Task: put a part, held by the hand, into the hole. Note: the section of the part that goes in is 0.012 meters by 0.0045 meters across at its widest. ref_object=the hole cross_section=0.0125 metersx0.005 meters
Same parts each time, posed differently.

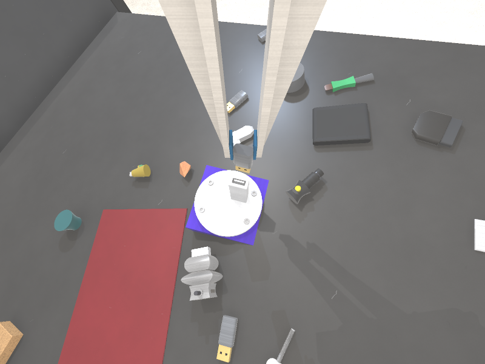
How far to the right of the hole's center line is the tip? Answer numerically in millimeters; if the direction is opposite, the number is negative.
+4

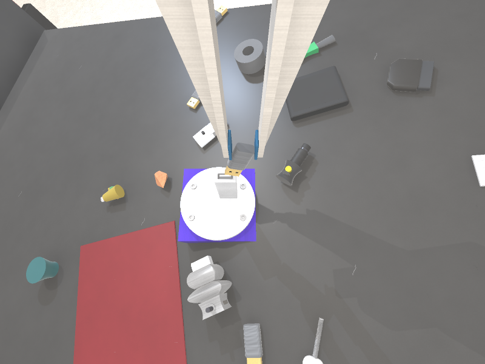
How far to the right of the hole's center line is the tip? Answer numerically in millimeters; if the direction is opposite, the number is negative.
+6

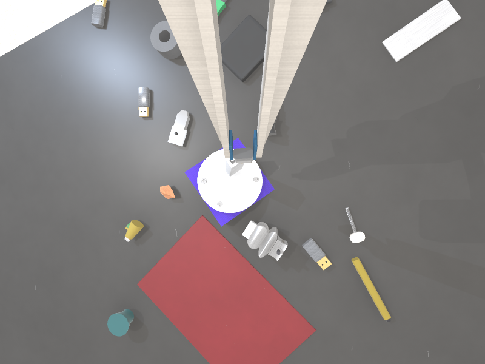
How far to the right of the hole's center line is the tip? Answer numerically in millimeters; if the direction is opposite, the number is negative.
+5
